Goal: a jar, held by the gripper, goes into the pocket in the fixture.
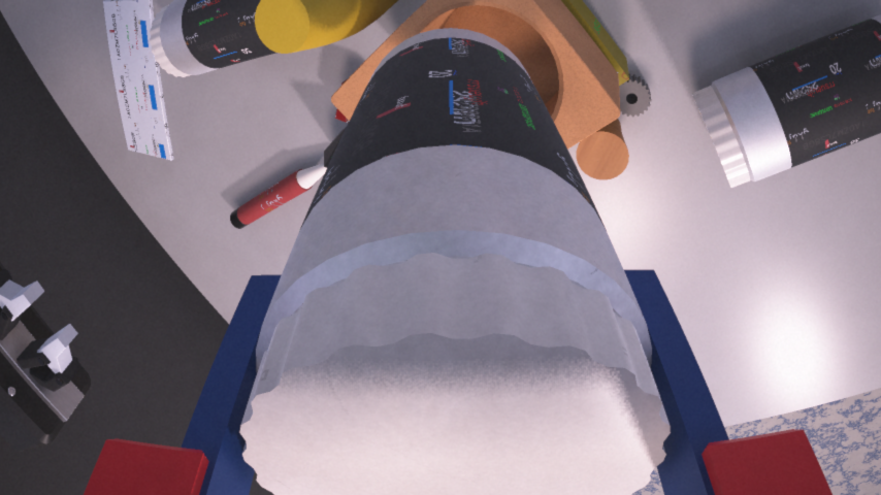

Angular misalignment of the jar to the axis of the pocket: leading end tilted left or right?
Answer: left

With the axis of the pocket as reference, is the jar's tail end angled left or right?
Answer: right

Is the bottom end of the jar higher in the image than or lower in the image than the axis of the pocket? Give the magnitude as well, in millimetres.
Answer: 0.1 mm higher

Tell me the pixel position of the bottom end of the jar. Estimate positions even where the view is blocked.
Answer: [450, 109]

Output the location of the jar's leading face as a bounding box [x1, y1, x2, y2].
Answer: [371, 33, 528, 178]

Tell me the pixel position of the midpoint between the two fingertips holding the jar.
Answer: [452, 293]

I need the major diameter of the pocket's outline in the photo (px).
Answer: 157

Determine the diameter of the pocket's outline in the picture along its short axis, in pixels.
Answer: 143

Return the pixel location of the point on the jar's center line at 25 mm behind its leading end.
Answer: [450, 136]

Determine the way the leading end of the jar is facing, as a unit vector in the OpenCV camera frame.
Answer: [-0.01, -0.63, 0.78]

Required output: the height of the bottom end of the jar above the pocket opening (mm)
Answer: 33.4

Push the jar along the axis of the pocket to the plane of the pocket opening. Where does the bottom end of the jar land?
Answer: [473, 82]
